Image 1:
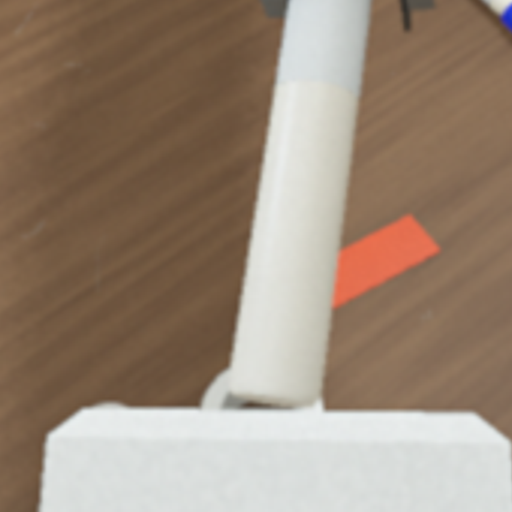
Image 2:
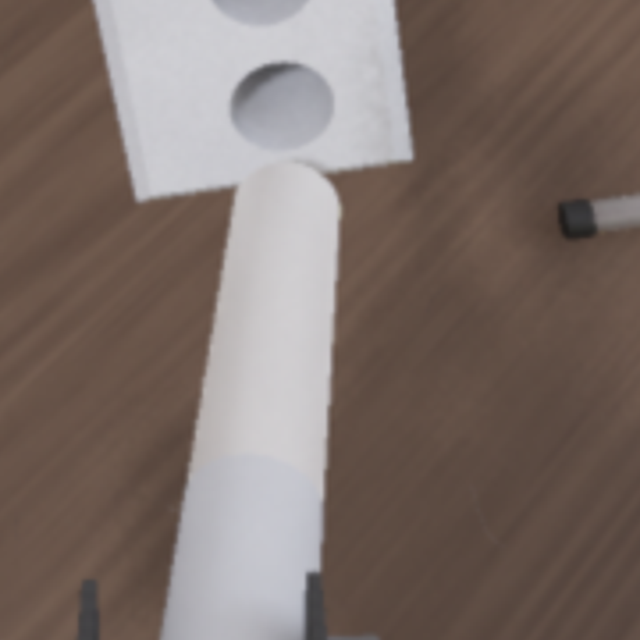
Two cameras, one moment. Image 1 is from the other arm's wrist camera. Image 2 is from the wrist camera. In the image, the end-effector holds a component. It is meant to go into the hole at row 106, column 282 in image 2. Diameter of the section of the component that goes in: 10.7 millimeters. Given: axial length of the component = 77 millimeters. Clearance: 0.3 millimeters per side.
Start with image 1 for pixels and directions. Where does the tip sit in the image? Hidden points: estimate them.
[273, 400]
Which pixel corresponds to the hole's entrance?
[264, 470]
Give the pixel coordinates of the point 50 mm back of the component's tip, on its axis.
[329, 10]
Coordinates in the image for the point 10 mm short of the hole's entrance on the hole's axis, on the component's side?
[265, 374]
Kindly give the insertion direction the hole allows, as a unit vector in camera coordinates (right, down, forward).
[-0.01, 0.89, -0.46]
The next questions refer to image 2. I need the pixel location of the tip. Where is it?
[287, 201]
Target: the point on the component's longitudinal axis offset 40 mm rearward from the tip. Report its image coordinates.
[250, 530]
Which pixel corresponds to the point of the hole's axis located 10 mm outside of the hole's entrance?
[288, 164]
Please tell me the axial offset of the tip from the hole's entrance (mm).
7.9 mm
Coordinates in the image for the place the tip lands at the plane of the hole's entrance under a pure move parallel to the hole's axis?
[282, 154]
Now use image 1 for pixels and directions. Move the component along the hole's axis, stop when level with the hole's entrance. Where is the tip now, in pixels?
[272, 474]
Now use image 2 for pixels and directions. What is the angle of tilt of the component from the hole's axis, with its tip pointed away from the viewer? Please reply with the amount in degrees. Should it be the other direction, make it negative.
1
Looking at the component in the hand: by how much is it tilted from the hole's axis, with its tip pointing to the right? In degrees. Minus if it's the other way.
8
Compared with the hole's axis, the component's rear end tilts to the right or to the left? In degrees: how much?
Left, 8°
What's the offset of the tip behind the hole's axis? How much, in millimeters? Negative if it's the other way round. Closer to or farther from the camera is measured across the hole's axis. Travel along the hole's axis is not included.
6.1
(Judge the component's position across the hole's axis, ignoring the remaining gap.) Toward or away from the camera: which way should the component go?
Toward the camera
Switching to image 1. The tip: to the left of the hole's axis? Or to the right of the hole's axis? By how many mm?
Right, 0.9 mm
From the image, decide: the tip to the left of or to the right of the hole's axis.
Right
